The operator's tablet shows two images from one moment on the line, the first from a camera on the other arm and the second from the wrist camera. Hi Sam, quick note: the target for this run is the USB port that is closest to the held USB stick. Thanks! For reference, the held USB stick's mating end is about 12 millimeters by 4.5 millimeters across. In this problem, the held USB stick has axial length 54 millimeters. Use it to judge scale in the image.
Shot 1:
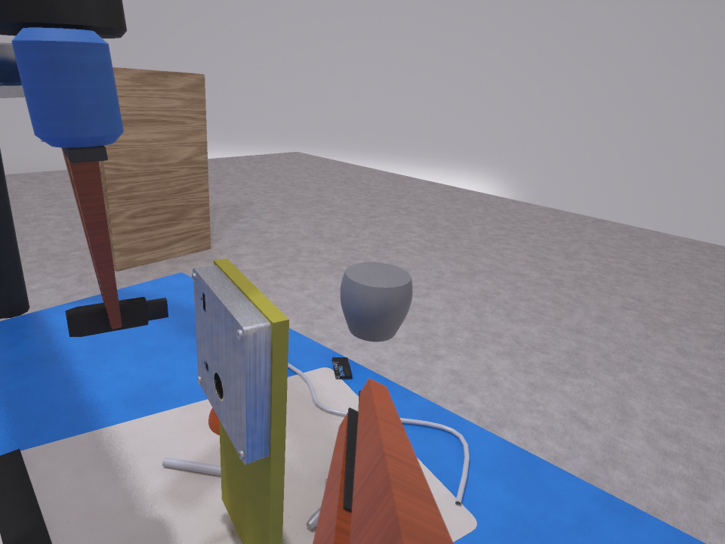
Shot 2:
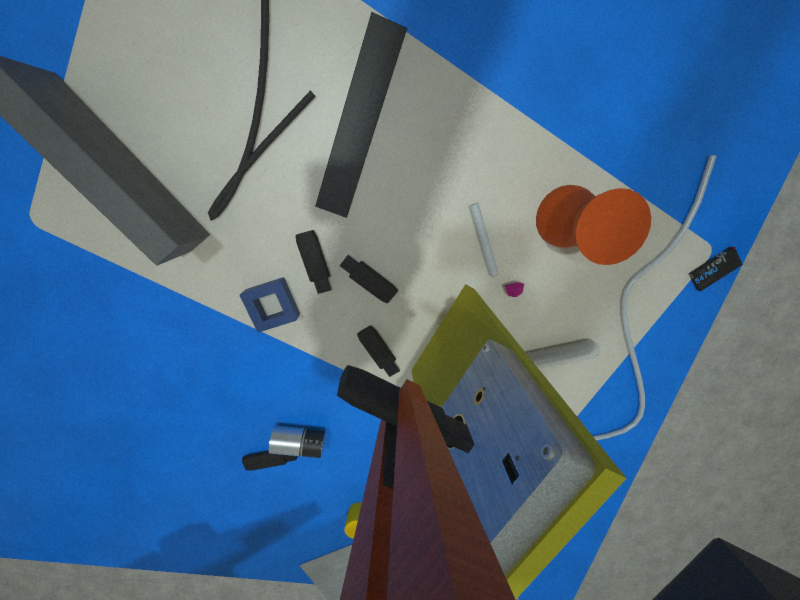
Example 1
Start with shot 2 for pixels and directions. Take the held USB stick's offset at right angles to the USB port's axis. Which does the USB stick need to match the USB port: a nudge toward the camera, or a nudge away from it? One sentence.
It needs a nudge away from the camera.
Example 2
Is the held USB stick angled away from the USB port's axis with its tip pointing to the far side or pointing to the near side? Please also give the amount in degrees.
1° to the far side
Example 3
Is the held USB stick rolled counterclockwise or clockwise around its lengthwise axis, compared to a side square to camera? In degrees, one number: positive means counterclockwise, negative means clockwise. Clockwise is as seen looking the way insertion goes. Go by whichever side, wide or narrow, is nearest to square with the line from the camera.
-29
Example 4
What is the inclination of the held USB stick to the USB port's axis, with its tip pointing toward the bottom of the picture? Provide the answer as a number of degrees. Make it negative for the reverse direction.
1
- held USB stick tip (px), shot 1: (167, 307)
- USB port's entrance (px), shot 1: (204, 302)
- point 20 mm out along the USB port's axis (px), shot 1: (172, 307)
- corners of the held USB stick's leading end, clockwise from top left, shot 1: (165, 297), (167, 300), (168, 317), (167, 314)
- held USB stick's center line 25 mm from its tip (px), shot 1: (123, 314)
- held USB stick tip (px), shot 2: (467, 438)
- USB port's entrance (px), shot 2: (510, 467)
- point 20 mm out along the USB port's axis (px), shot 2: (468, 449)
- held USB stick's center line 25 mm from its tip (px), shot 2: (412, 412)
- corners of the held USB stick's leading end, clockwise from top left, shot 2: (467, 424), (475, 445), (468, 454), (461, 433)
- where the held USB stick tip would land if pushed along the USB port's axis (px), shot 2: (514, 459)
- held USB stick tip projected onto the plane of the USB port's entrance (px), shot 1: (202, 301)
